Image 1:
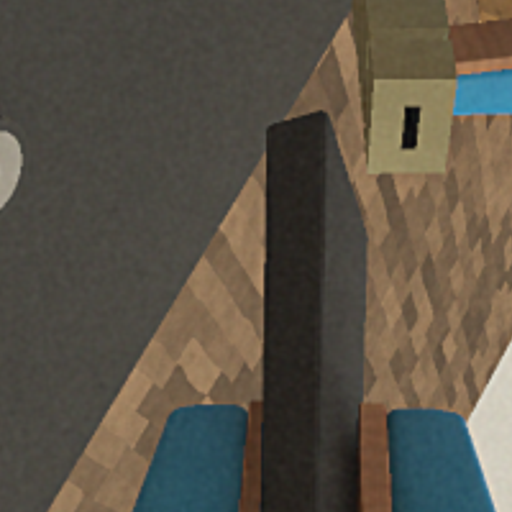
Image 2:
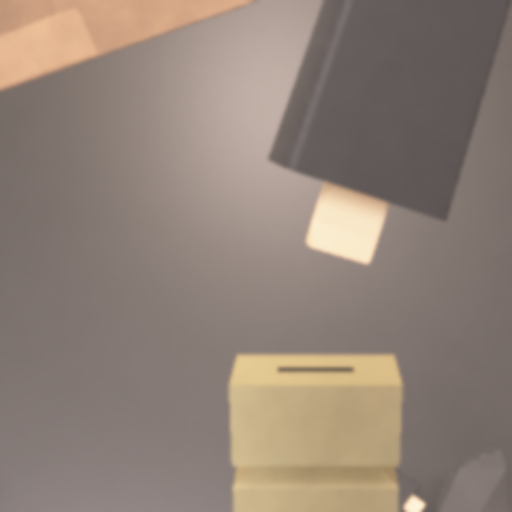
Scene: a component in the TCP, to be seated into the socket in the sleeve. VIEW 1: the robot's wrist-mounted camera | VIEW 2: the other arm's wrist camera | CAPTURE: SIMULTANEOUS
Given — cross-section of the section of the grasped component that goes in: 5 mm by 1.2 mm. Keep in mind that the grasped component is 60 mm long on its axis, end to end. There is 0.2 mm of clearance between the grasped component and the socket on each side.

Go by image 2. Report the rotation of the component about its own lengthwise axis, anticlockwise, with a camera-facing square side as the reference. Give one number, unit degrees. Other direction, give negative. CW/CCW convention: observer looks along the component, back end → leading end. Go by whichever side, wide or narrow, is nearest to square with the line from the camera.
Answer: 22
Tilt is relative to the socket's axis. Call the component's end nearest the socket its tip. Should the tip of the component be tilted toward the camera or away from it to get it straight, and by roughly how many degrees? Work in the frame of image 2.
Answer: Away from the camera, 4°
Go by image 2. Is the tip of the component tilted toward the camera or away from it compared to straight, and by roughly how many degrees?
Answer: Toward the camera, 4°
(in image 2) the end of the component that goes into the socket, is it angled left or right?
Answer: left
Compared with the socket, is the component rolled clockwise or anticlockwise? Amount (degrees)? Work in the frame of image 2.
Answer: 18° anticlockwise
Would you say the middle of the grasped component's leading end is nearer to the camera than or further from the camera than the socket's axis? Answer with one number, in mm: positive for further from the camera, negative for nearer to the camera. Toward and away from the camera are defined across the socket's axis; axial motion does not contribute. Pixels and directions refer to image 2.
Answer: 9
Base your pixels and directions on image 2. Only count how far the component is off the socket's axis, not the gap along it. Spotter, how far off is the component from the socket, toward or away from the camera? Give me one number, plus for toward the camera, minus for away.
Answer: -9 mm
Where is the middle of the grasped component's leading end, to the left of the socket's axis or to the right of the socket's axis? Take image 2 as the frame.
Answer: right
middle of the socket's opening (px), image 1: (410, 128)
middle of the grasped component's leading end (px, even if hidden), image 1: (319, 163)
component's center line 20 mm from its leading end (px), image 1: (316, 271)
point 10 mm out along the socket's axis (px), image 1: (420, 202)
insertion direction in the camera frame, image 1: [-0.05, -0.81, 0.58]
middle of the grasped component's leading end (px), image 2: (337, 253)
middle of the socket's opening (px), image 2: (315, 369)
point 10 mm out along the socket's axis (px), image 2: (315, 222)
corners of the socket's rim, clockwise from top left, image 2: (278, 366), (353, 366), (354, 372), (277, 372)
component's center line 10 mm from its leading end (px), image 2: (381, 118)
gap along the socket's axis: 6 mm
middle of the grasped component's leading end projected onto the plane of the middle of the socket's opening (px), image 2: (336, 338)
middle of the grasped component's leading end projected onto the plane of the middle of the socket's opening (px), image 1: (316, 115)
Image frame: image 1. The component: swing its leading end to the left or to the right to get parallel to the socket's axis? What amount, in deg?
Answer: 1° left
